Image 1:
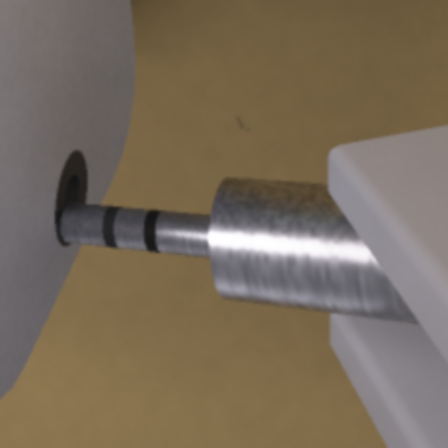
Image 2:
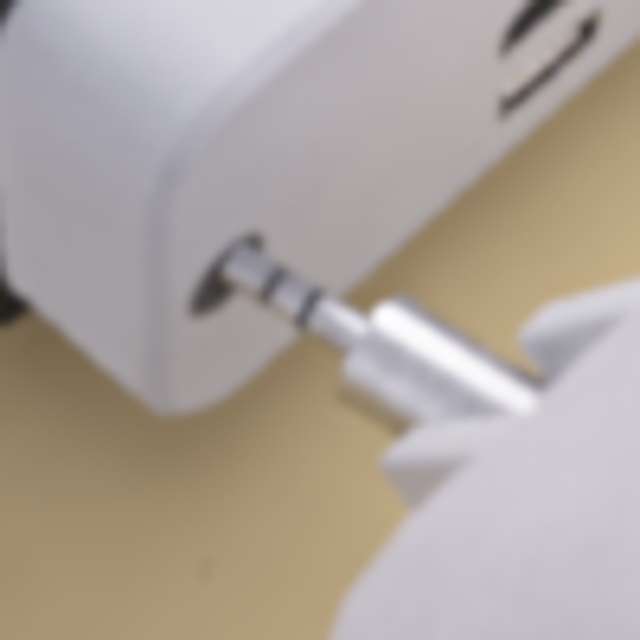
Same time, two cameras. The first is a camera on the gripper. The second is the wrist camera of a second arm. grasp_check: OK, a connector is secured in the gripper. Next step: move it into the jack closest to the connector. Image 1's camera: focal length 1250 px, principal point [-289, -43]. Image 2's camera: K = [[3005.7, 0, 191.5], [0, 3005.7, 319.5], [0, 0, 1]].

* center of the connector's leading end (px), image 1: [63, 222]
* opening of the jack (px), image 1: [71, 198]
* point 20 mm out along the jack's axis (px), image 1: [314, 243]
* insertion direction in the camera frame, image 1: [-0.82, -0.08, 0.56]
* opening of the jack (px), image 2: [226, 275]
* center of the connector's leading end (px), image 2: [229, 258]
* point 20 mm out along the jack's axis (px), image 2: [408, 430]
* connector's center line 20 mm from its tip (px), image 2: [436, 388]
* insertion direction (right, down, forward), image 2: [-0.71, -0.61, 0.36]
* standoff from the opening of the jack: 0 mm
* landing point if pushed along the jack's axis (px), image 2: [226, 255]
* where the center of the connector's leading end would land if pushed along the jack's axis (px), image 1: [60, 221]
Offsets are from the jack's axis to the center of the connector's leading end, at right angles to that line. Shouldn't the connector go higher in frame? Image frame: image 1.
Yes
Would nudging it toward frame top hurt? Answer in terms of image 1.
No
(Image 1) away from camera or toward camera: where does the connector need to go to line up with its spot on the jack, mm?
away from camera, 2 mm
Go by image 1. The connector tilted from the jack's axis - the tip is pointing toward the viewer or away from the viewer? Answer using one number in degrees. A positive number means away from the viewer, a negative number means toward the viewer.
6
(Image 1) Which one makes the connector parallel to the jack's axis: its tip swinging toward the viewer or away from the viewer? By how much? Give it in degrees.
toward, 6°
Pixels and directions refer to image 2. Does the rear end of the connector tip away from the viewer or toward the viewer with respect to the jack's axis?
away
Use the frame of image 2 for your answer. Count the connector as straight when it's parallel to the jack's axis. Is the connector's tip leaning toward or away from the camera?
It's leaning toward the camera.
